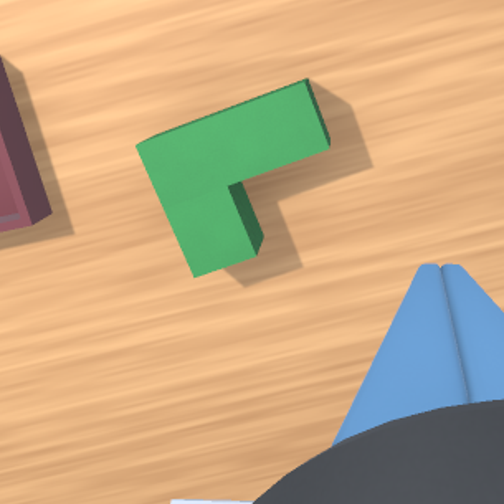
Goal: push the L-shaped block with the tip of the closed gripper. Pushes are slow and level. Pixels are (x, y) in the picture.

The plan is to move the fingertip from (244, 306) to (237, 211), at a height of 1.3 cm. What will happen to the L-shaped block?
It slides along with almost no turn.

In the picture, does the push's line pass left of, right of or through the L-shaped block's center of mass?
Through it

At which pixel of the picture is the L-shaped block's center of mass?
(231, 167)

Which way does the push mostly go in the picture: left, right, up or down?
up
